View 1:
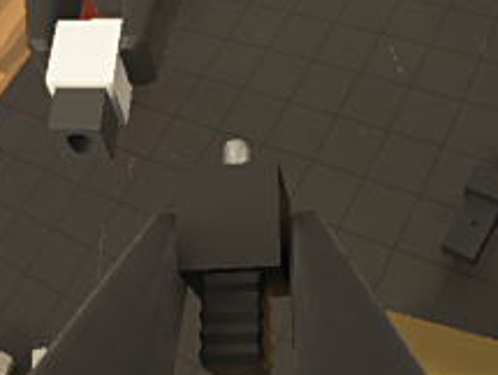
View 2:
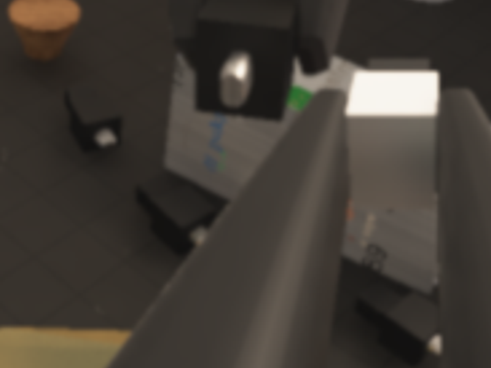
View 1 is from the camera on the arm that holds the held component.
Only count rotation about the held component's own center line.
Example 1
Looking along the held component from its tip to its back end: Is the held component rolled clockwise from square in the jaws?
Yes
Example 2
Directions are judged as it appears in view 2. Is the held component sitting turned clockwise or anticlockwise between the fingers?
Clockwise
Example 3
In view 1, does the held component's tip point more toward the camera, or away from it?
Away
